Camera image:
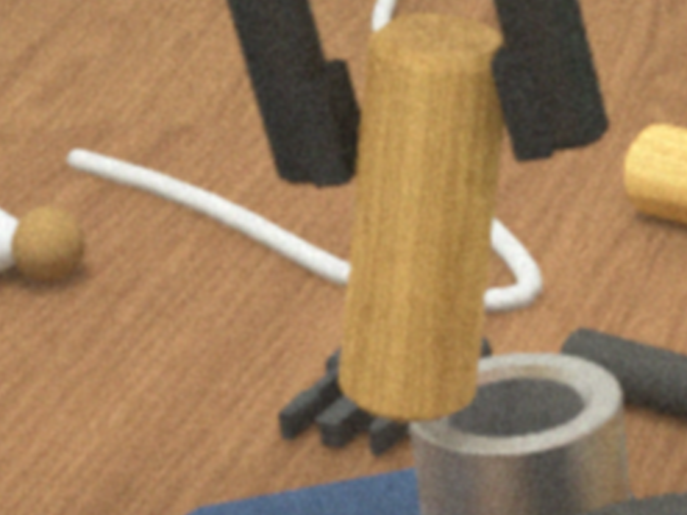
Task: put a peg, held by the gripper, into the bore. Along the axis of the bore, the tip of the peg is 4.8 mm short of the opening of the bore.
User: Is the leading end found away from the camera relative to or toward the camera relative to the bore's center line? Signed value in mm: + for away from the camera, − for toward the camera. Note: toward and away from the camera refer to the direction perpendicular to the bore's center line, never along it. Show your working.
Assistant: Leading end at (406, 394), bore at (514, 400)
Gap along the axis ≈ 4.8 mm
Pushed straight in, it lands at (409, 419)
Its miss has a component of 6.7 px toward the camera
Scale that way ≈ 2.72 px/mm
Offset = 6.7 / 2.72 = 2.5 mm
Answer: -2.5
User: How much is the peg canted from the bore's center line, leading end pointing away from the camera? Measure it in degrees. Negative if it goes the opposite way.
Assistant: 2
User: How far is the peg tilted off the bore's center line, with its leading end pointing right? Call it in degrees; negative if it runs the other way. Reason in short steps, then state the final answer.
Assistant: Leading end at (406, 394)
50 mm back along its center line: (433, 119)
If it were straight, that would be at (371, 116)
The difference has a component of 61.0 px right
At about 6.22 px/mm, that's 61.0 / 6.22 = 9.8 mm
Its tail end leans asin(9.8 / 50) = 11° that way, so its leading end points left
Answer: -11
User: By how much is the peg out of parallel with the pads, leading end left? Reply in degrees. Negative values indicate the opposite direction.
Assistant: 20
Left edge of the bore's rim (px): (445, 408)
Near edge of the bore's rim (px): (519, 432)
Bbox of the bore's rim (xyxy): [445, 368, 583, 433]
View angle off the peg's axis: 61 deg
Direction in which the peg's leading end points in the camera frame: [-0.10, 0.93, 0.36]
